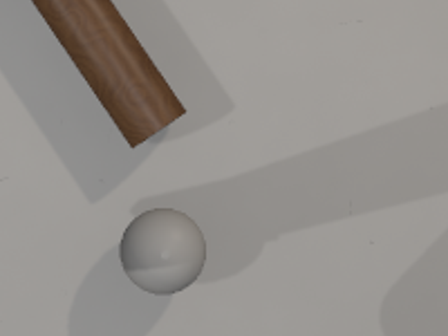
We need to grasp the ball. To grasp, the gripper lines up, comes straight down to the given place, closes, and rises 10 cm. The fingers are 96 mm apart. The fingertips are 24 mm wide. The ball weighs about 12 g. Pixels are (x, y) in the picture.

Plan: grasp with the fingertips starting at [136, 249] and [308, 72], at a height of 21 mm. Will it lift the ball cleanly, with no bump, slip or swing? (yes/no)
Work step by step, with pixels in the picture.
Way in: a finger hits the ball at [151, 267].
Answer: no
